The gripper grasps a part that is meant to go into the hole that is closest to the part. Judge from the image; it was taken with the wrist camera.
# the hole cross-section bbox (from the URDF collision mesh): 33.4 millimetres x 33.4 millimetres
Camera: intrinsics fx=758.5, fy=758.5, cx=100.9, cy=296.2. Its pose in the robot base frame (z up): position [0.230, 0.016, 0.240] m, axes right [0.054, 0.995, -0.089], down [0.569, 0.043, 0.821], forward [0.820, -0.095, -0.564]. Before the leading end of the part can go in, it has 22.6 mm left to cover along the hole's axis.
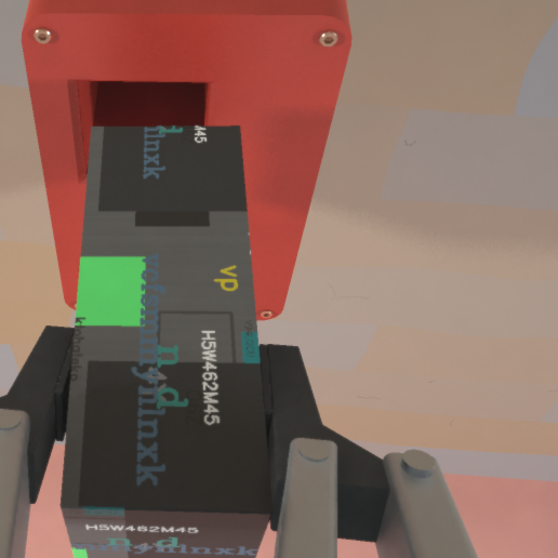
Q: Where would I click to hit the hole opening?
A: (143, 137)
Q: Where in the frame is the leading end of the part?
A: (164, 177)
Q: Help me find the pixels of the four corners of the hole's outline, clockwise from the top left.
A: (75, 85), (211, 88), (203, 182), (85, 179)
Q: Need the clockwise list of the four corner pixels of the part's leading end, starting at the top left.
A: (91, 125), (240, 124), (227, 223), (99, 223)
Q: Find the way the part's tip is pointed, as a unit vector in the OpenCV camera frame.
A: [0.05, -0.81, 0.58]
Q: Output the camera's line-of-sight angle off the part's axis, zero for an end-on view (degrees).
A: 46
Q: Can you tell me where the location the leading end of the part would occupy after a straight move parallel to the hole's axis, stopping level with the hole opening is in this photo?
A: (167, 112)
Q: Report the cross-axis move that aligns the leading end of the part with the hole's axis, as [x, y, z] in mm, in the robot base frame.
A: [8.6, -6.3, 0.0]
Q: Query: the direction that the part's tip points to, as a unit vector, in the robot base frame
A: [0.01, -0.04, -1.00]
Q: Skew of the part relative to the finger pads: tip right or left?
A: left
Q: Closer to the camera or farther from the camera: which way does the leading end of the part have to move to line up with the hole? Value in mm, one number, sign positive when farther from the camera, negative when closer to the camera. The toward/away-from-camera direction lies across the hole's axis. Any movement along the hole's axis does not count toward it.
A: 9
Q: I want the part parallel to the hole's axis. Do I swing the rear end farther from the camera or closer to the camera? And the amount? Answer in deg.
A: 1° farther
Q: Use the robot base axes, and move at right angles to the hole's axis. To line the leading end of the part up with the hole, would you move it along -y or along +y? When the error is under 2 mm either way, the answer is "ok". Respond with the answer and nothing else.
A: -y
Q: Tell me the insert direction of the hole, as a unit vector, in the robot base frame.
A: [0.00, 0.00, -1.00]
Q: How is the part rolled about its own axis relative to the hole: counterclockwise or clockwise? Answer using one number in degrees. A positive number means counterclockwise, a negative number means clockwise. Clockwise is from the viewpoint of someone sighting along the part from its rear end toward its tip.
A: 0
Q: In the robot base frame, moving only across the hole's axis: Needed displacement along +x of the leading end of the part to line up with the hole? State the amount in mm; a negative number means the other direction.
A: 9
